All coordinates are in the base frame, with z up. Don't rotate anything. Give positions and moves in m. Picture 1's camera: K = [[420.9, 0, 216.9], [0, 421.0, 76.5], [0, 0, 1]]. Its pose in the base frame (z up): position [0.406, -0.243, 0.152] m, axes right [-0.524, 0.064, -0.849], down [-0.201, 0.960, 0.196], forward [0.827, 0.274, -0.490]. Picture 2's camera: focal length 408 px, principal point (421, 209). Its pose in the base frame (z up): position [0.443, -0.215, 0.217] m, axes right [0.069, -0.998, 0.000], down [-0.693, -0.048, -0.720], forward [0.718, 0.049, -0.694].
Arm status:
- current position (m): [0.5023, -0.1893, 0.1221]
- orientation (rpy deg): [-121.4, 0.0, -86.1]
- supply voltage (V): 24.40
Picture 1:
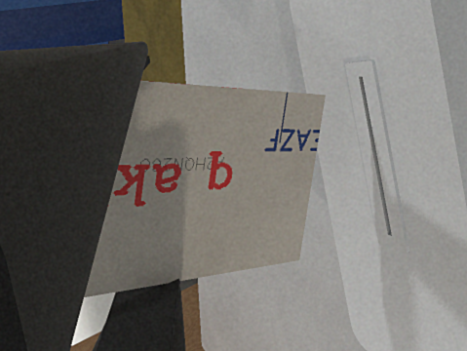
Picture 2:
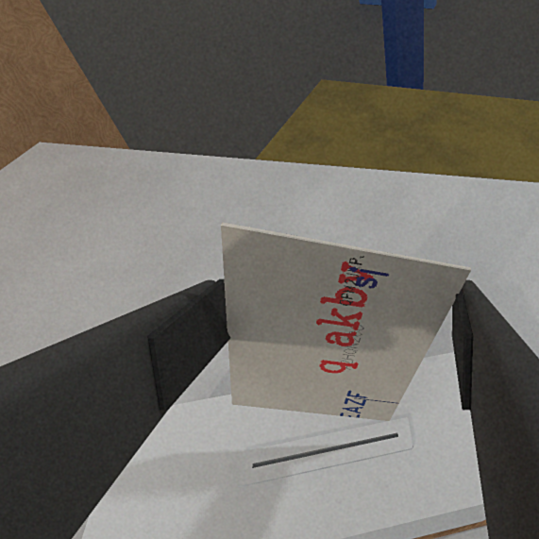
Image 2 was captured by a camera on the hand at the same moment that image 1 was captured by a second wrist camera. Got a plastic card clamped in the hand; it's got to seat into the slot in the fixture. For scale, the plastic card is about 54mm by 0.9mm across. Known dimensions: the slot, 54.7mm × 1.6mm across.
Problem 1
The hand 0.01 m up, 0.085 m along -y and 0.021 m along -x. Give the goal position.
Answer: [0.4813, -0.2743, 0.1321]
